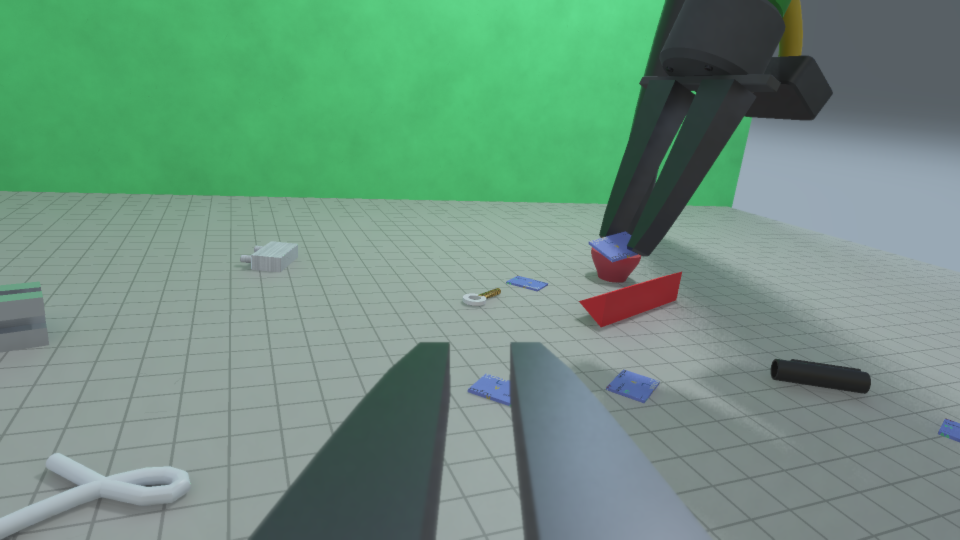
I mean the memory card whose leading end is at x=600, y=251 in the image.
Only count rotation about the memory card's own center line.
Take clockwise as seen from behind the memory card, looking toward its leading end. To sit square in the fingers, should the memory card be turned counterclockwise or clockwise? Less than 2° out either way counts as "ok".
Clockwise
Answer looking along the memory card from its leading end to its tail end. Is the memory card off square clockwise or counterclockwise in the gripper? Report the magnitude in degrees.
Clockwise, 16°
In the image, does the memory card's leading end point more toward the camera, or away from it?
Toward
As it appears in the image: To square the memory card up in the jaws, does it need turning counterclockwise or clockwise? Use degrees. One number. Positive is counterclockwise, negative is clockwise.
16
